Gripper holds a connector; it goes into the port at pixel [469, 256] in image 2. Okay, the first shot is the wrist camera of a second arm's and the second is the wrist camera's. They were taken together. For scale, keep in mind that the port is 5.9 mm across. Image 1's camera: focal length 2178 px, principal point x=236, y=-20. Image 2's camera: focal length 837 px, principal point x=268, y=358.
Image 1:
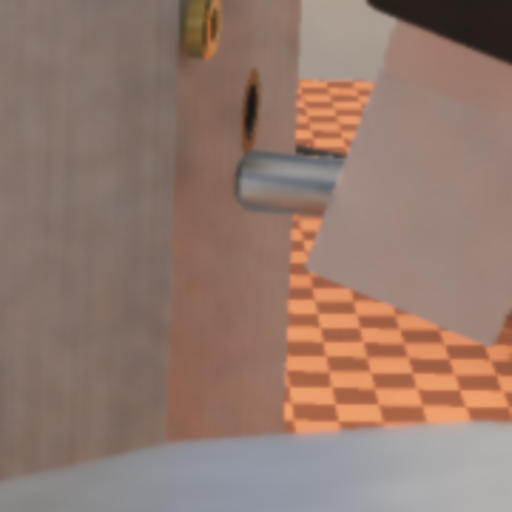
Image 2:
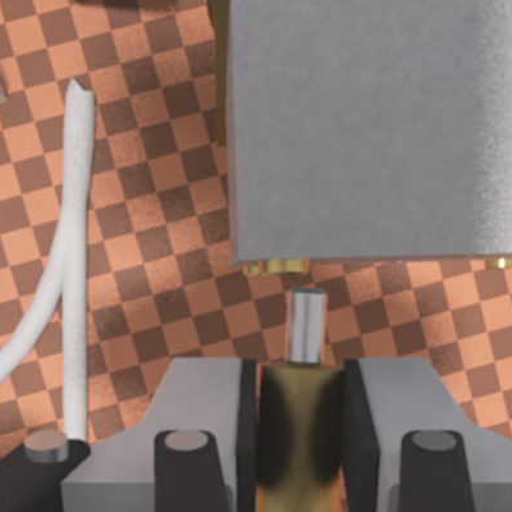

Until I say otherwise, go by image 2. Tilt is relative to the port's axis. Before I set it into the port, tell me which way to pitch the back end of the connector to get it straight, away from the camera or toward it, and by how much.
Away from the camera by 2°

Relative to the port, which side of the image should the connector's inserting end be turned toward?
Left

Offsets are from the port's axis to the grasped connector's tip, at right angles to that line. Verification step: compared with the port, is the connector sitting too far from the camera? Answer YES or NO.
NO

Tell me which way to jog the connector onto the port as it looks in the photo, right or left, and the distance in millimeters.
Right, 22 millimeters

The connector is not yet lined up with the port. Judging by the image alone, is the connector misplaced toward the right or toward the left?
Toward the left
